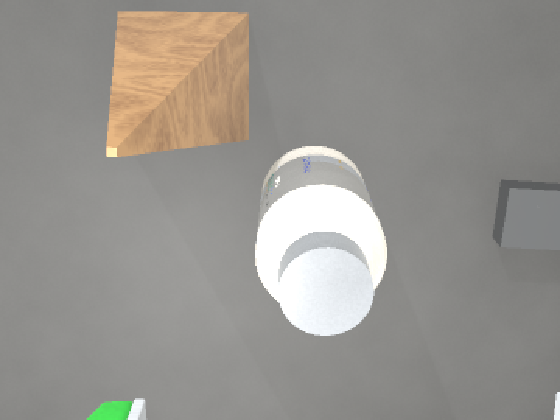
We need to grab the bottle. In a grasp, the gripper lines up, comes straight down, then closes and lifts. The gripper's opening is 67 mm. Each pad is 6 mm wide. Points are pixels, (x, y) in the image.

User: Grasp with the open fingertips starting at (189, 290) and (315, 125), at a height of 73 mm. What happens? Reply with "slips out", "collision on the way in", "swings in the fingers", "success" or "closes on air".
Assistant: closes on air
